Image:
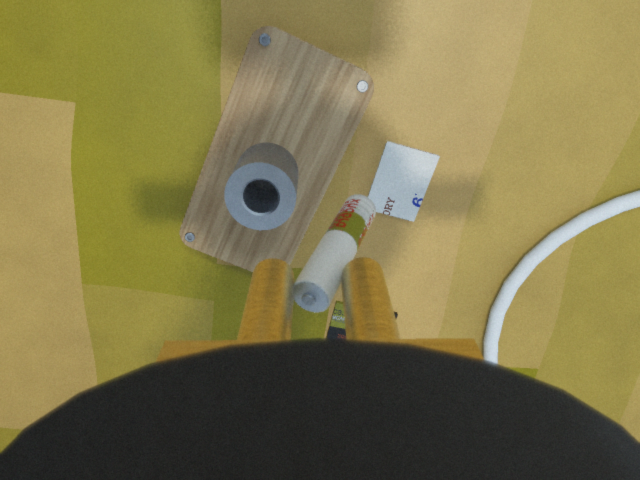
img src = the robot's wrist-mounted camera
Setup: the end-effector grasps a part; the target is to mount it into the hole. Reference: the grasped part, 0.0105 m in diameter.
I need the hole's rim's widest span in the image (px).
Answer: 36

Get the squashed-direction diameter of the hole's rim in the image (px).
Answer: 33

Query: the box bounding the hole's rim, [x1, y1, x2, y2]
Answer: [242, 180, 277, 213]

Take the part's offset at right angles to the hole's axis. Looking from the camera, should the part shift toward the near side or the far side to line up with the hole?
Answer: Far side

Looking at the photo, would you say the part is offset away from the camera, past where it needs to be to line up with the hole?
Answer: No

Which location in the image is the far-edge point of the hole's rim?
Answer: [260, 213]

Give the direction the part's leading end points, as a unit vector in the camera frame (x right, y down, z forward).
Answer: [0.37, -0.55, 0.75]

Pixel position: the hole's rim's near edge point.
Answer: [260, 180]

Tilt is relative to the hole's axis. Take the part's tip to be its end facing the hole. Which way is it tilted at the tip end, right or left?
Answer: right

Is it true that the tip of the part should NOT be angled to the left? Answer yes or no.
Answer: no

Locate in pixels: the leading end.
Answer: [360, 208]

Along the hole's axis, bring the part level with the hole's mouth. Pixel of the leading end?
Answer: [354, 182]

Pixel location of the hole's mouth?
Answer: [260, 197]

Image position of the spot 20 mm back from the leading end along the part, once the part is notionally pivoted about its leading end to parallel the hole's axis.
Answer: [366, 233]

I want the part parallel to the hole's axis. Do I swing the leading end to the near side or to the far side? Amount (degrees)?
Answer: 13 degrees to the far side

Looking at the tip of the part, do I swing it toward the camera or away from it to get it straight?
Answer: Away

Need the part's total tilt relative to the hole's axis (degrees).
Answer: 24
